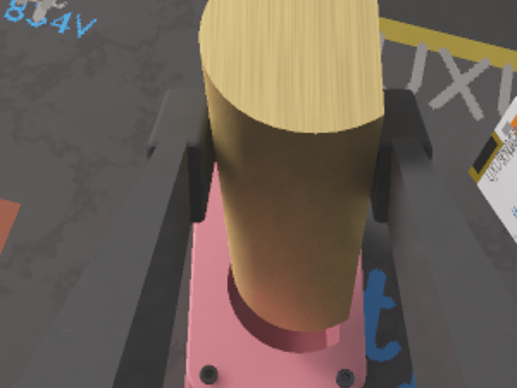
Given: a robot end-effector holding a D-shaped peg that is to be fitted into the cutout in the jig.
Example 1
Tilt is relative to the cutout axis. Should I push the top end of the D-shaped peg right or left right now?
Right
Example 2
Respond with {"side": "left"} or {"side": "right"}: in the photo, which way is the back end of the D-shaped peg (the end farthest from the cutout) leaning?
{"side": "left"}
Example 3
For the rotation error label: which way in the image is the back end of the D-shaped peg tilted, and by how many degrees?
Left, 6°
